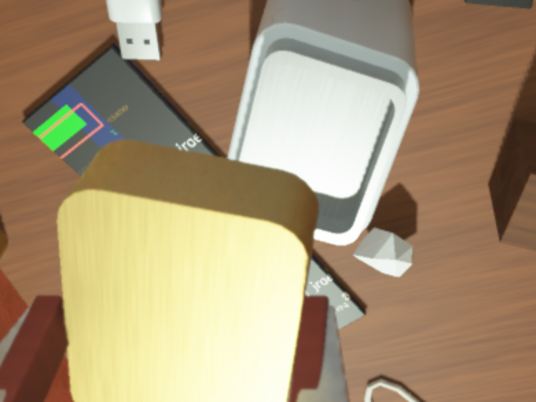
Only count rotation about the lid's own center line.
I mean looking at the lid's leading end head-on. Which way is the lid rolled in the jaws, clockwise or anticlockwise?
Anticlockwise
